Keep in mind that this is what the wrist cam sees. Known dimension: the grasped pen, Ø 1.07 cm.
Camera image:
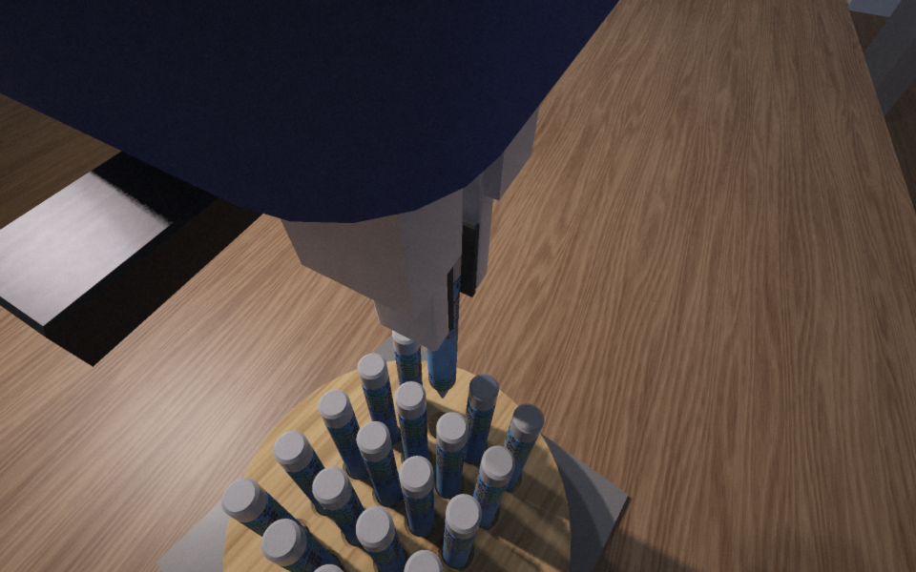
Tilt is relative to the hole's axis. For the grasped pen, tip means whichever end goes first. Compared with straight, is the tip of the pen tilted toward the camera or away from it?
The tip is tilted 5° away from the camera.
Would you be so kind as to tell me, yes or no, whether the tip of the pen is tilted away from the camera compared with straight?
Yes
